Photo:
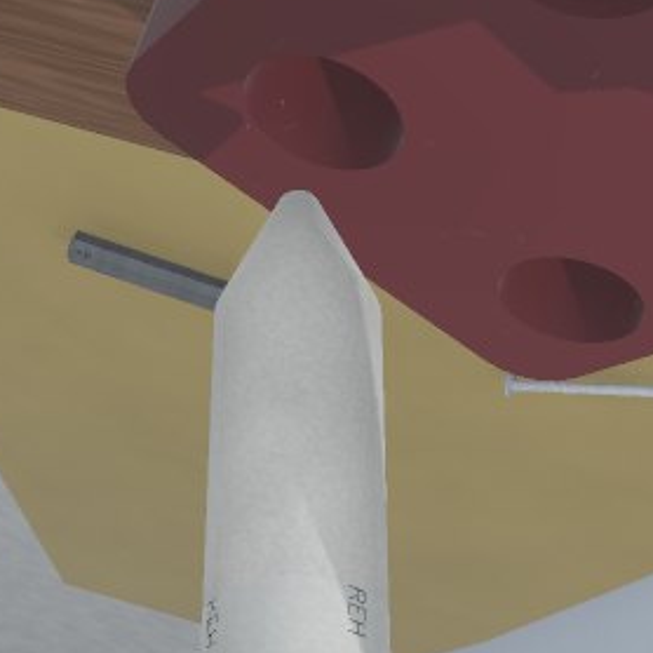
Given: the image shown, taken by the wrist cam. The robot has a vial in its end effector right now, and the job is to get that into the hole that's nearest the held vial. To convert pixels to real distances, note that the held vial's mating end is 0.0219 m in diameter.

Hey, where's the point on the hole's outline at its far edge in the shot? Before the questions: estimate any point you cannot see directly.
(307, 161)

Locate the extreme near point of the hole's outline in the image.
(341, 63)

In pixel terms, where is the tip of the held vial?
(298, 204)

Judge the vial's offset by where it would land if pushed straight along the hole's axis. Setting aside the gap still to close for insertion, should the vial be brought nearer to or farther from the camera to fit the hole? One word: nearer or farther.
farther

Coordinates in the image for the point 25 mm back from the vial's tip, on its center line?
(297, 351)

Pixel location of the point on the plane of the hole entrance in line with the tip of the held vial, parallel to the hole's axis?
(331, 110)

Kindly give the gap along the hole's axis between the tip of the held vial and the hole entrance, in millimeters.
16

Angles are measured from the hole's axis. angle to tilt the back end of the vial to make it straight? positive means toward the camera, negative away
-14°

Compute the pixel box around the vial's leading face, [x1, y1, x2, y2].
[278, 190, 318, 219]

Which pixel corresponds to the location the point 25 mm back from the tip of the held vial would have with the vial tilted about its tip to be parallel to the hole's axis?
(242, 363)

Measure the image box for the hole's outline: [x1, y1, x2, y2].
[244, 54, 403, 170]

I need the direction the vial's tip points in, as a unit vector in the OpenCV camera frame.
[0.02, -0.91, 0.42]

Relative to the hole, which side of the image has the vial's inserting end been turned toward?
Left
